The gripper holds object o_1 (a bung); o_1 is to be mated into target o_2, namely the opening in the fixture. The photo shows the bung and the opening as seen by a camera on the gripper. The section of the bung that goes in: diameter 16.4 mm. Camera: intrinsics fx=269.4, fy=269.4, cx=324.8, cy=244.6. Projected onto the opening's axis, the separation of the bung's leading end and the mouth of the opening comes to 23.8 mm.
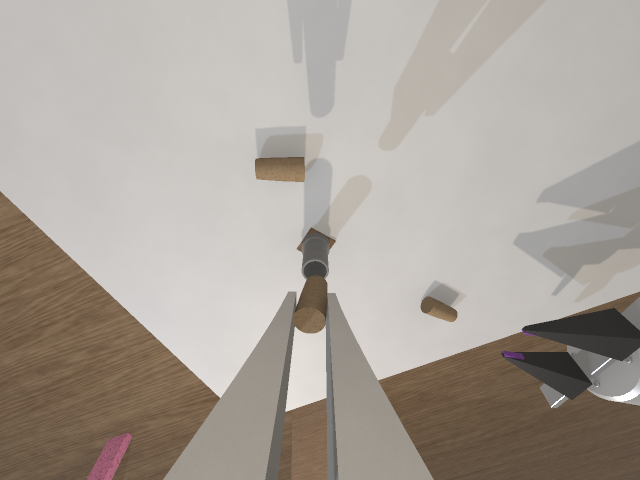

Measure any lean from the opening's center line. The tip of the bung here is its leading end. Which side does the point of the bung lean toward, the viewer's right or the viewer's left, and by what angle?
The viewer's right, 6°
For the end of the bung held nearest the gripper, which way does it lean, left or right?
left
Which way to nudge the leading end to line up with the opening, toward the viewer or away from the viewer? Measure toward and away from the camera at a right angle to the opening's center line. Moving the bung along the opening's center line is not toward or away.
away
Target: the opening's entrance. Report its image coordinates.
x=315, y=271
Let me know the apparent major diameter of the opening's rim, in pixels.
23 px
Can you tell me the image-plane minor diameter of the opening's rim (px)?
20 px
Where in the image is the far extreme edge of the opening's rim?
x=315, y=281
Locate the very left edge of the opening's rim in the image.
x=303, y=271
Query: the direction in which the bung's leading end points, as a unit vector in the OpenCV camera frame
[0.08, -0.42, 0.91]
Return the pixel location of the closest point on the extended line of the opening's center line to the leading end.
x=314, y=290
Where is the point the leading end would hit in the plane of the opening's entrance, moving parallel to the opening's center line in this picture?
x=316, y=266
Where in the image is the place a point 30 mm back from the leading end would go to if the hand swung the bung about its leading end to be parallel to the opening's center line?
x=316, y=317
